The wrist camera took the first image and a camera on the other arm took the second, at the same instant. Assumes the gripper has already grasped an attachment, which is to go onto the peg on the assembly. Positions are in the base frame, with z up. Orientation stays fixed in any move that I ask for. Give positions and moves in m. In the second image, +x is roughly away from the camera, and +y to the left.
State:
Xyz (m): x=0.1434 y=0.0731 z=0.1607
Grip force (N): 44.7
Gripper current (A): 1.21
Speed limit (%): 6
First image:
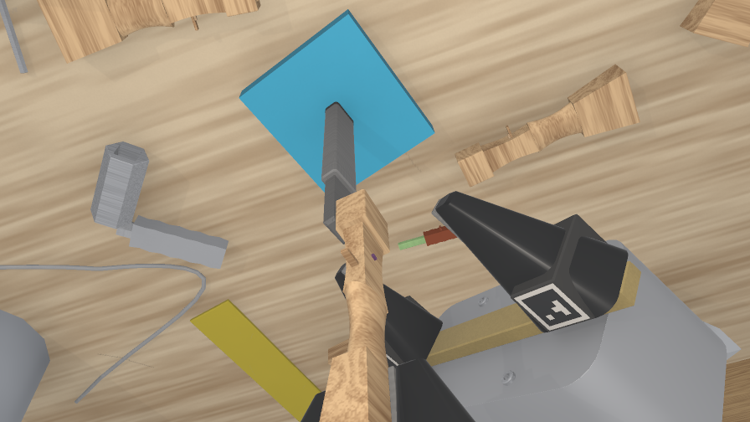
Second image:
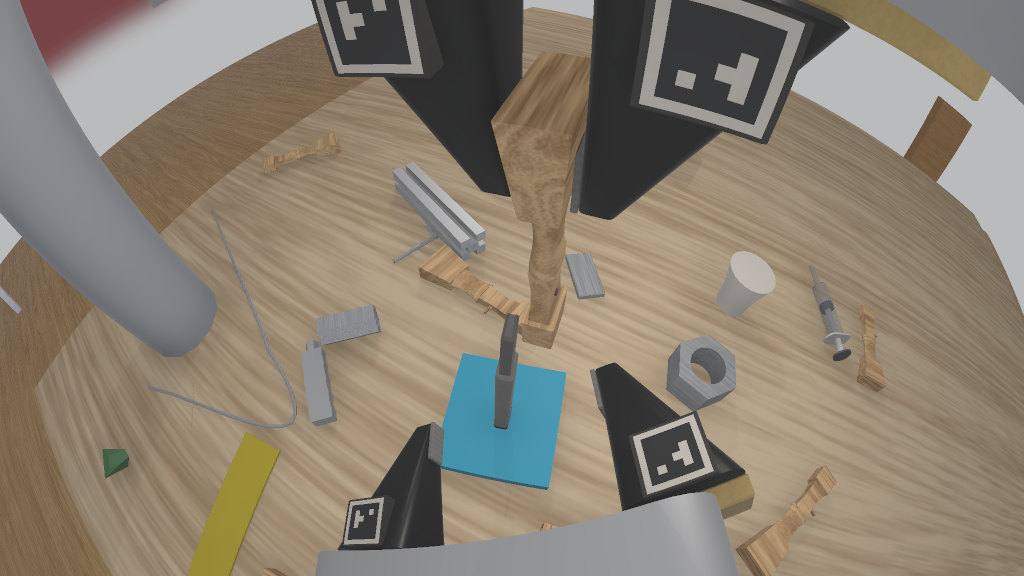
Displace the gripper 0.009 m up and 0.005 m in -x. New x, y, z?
x=0.1384 y=0.0731 z=0.1697
